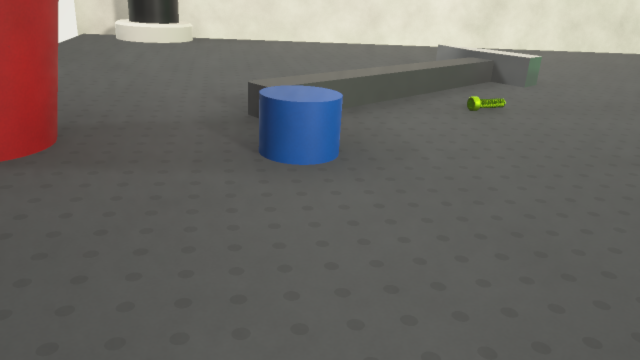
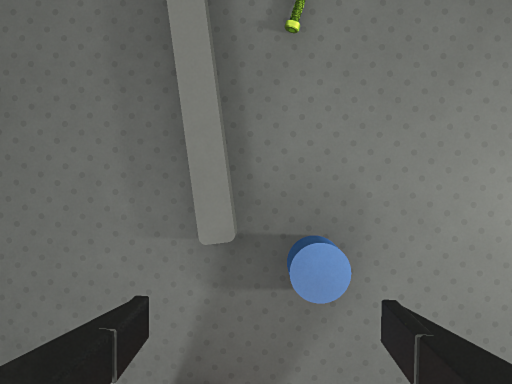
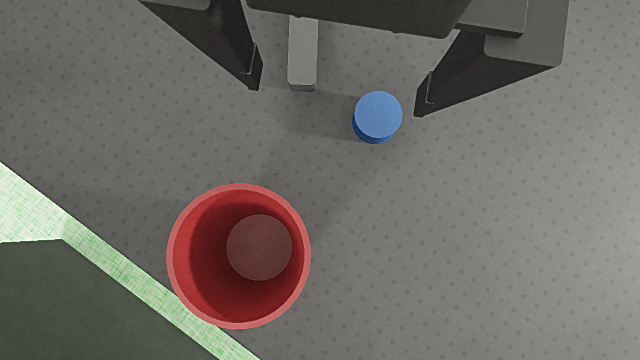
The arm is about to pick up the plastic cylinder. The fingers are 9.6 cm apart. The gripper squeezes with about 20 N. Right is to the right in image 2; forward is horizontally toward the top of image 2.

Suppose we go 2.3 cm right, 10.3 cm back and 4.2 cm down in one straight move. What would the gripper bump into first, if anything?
The cup
